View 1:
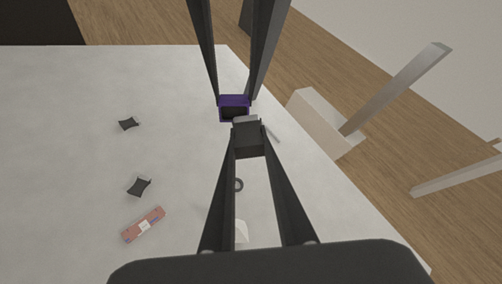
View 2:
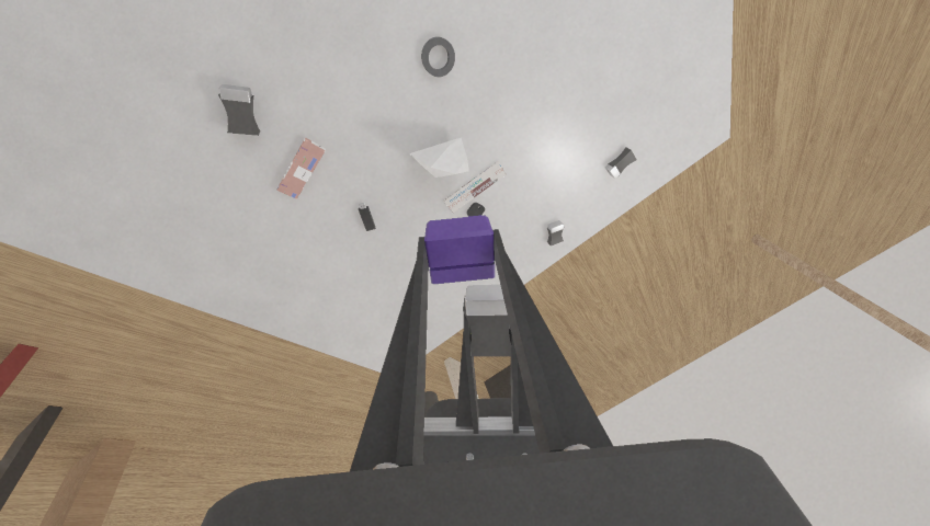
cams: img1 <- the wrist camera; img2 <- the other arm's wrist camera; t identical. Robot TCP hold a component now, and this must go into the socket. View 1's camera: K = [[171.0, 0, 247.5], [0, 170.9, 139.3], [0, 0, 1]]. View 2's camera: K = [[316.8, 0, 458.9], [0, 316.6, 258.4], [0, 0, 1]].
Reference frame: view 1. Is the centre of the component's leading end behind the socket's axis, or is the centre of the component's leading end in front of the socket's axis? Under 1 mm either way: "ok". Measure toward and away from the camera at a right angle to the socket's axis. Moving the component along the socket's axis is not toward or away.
ok
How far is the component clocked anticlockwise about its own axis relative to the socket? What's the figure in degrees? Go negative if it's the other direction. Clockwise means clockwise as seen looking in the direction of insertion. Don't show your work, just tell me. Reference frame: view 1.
8.0
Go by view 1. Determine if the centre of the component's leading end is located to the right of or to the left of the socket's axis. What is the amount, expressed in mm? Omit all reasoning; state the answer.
right, 11.7 mm
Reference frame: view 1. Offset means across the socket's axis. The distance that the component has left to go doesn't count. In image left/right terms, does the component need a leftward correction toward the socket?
Yes
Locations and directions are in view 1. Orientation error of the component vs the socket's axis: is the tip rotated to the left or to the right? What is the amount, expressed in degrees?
left, 0.8 degrees
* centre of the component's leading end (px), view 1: (246, 121)
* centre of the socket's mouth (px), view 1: (234, 113)
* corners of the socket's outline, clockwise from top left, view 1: (221, 107), (246, 107), (246, 120), (222, 120)
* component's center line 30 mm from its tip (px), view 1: (249, 143)
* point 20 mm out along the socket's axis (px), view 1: (233, 125)
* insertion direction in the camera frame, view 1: [-0.05, -0.63, 0.78]
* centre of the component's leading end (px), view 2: (487, 292)
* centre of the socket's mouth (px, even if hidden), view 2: (462, 270)
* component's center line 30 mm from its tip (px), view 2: (490, 335)
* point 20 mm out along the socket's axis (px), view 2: (465, 303)
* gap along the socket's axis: 14.1 mm
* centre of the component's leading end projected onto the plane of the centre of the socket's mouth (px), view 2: (486, 268)
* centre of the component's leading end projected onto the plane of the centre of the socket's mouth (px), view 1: (246, 113)
